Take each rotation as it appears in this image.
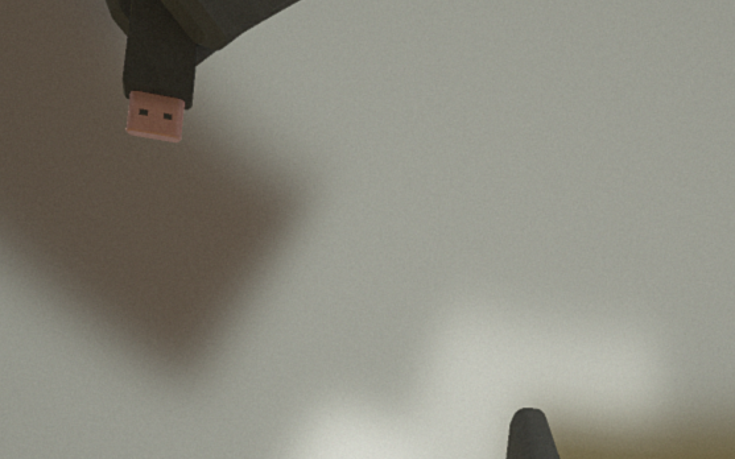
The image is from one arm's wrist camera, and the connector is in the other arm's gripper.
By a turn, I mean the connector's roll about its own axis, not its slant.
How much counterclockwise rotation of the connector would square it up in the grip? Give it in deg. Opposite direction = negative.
-26

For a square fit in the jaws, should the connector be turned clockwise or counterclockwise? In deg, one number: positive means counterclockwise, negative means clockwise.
-26
